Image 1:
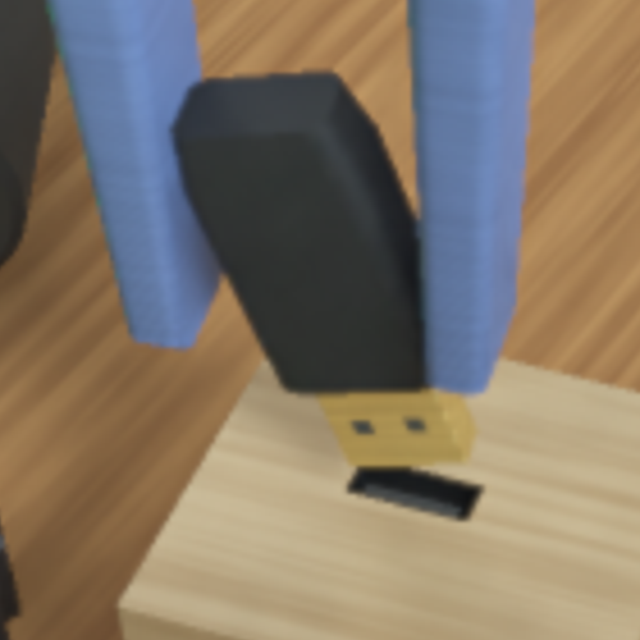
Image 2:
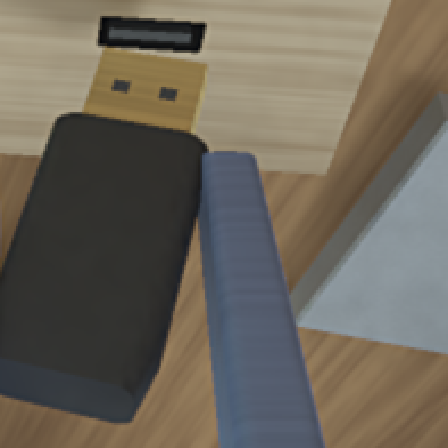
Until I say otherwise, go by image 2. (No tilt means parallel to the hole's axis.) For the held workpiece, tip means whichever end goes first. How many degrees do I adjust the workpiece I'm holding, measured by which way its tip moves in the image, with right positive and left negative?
-15°

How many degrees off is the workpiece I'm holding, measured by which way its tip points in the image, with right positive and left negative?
15°

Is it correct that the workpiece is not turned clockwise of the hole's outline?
Yes

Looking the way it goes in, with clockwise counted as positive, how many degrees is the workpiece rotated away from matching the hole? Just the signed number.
-7

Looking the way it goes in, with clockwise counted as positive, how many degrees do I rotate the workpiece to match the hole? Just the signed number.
+7

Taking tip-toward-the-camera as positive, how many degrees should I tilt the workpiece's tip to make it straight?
-2 degrees
